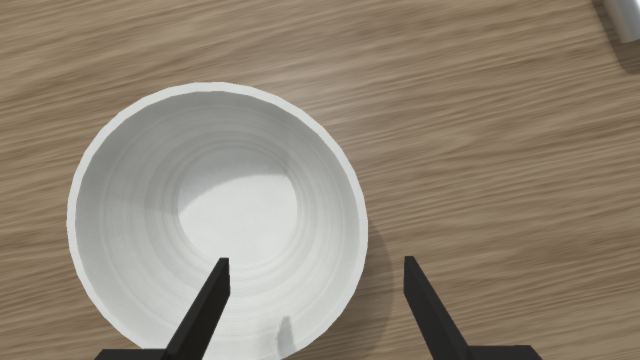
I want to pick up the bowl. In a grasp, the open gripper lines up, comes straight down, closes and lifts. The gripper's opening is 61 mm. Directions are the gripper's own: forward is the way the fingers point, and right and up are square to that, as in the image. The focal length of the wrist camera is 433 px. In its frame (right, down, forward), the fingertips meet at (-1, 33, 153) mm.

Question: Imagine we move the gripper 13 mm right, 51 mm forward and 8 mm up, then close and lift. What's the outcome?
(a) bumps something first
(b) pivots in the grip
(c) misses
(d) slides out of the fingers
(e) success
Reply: b

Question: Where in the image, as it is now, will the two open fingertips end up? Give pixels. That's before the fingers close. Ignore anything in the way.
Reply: (279, 214) and (410, 213)

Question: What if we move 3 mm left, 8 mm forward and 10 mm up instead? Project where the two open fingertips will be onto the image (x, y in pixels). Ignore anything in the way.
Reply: (223, 241) and (390, 239)

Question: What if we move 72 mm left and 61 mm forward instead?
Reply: (108, 225) and (233, 224)

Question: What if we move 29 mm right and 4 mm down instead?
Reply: (311, 286) and (483, 284)

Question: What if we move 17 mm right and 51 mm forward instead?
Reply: (288, 230) and (418, 230)

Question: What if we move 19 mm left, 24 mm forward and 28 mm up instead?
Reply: (191, 184) and (345, 183)

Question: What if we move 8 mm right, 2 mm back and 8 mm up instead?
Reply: (252, 254) and (428, 253)

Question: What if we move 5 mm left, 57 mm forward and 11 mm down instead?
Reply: (243, 248) and (369, 247)

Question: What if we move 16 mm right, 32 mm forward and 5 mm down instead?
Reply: (283, 255) and (426, 254)
